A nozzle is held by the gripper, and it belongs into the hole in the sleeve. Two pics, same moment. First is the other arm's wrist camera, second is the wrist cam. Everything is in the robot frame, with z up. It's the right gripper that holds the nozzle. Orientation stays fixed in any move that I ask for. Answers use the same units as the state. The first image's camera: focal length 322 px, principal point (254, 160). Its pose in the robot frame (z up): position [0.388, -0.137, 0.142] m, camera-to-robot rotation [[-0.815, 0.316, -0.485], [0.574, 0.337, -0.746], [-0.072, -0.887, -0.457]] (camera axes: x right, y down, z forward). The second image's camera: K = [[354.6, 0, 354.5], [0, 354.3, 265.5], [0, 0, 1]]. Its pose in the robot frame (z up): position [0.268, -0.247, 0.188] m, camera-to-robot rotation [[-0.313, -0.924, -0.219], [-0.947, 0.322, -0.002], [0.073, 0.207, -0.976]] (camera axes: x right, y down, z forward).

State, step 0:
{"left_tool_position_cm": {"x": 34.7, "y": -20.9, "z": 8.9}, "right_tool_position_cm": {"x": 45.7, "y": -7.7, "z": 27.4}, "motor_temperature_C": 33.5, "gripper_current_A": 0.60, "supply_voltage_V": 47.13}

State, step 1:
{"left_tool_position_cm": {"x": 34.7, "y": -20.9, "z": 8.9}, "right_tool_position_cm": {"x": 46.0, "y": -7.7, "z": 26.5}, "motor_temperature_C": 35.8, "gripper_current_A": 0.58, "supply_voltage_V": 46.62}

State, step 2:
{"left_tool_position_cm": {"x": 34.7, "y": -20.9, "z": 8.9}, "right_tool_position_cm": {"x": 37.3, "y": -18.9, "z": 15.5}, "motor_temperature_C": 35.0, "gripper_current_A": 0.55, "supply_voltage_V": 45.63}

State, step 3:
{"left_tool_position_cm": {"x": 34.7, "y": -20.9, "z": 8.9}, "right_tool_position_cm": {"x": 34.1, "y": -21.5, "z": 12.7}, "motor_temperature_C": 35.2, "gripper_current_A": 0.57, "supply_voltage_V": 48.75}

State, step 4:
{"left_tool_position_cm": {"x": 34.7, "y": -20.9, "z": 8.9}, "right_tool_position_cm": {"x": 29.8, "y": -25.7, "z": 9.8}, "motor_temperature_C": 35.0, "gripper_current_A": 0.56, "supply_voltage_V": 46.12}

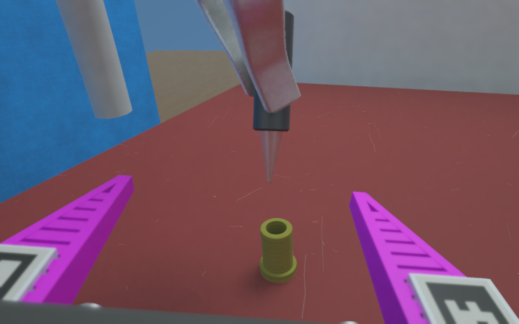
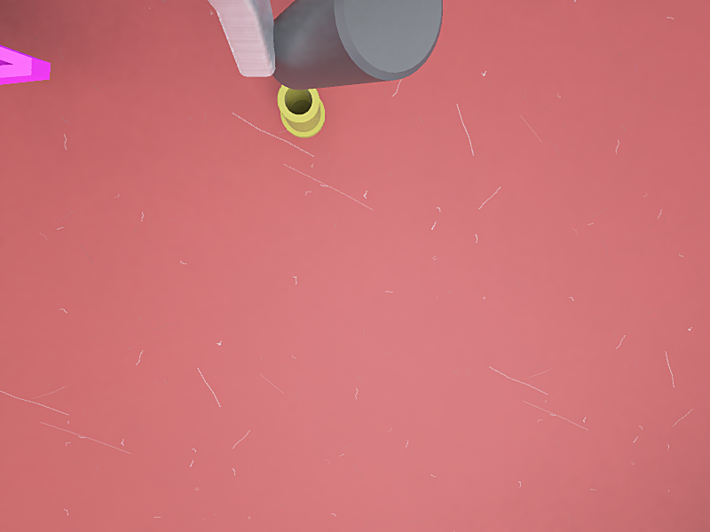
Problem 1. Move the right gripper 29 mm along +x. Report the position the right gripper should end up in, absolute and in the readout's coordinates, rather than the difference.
{"x": 32.7, "y": -25.7, "z": 9.8}
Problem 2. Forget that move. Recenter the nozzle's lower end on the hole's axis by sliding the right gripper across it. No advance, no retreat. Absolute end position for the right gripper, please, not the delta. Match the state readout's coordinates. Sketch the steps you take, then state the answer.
Now at {"x": 29.8, "y": -25.7, "z": 9.8}
Move by {"x": -0.5, "y": -0.3, "z": 0.0}
x: 29.8 - 0.5 = 29.3
y: -25.7 - 0.3 = -26.0
z: 9.8 + 0.0 = 9.8
So: {"x": 29.3, "y": -26.0, "z": 9.8}
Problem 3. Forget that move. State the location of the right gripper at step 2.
{"x": 37.3, "y": -18.9, "z": 15.5}
